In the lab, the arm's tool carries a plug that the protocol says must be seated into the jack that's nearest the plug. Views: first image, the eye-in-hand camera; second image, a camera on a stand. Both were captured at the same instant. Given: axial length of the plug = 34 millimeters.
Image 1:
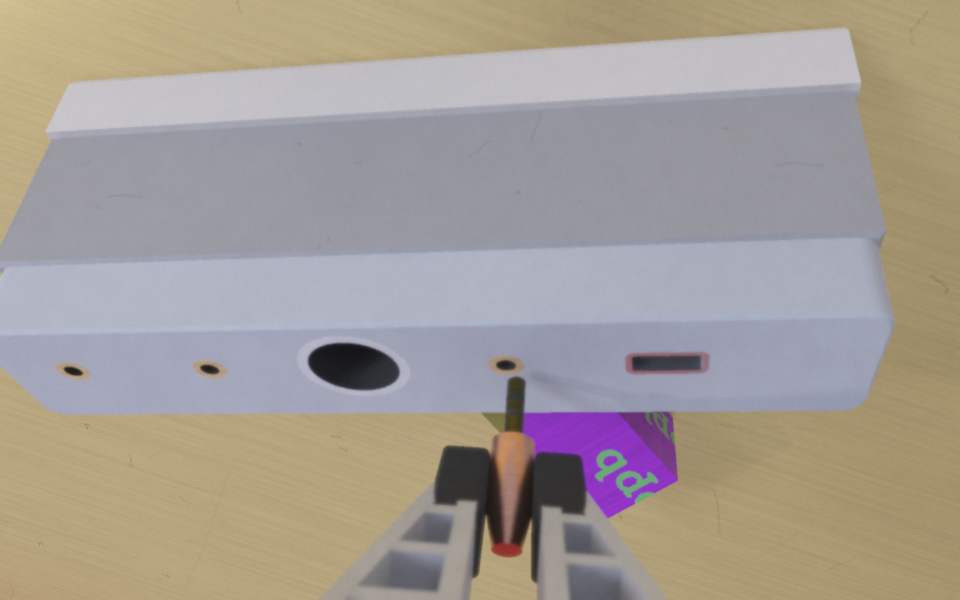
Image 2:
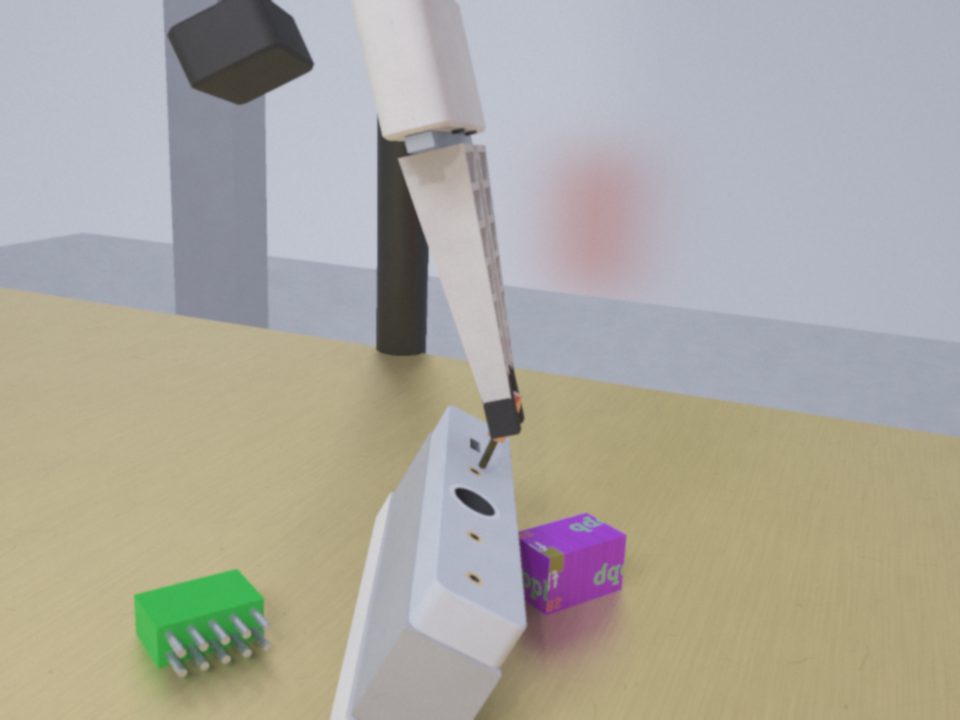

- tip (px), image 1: (516, 380)
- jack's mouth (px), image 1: (506, 365)
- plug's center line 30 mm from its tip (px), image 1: (508, 526)
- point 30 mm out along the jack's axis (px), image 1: (495, 517)
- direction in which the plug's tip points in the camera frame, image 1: [0.07, -0.75, 0.65]
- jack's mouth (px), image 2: (474, 471)
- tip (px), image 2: (481, 467)
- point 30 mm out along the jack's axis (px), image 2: (512, 410)
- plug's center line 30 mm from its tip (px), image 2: (512, 403)
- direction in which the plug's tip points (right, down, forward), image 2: [-0.41, 0.88, 0.23]
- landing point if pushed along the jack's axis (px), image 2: (478, 471)
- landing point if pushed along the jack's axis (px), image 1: (517, 370)
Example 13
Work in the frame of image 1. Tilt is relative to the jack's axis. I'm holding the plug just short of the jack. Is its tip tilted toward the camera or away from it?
Away from the camera.
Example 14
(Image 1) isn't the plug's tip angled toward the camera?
no
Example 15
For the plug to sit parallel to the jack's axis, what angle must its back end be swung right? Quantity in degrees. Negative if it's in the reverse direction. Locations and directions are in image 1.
0
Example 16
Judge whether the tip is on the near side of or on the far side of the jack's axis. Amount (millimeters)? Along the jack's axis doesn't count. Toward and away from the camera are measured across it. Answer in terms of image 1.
far side, 1.5 mm
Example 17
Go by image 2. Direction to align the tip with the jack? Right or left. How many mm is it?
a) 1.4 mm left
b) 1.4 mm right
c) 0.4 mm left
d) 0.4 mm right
a
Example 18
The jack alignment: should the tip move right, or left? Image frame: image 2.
left
